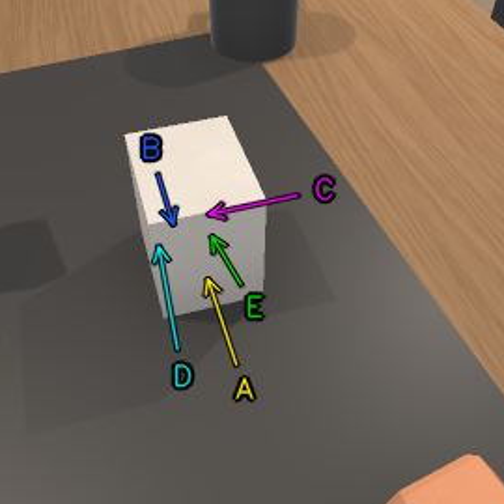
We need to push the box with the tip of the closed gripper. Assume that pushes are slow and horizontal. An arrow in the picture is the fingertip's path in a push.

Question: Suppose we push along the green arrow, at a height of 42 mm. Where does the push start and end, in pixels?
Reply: From [241, 285] to [212, 236]

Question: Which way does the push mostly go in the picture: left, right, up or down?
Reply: up

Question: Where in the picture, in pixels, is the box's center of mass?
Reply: [195, 216]

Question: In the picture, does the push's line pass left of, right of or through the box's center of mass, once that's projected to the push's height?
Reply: Through it

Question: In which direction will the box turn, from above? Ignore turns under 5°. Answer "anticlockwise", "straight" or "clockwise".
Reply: straight
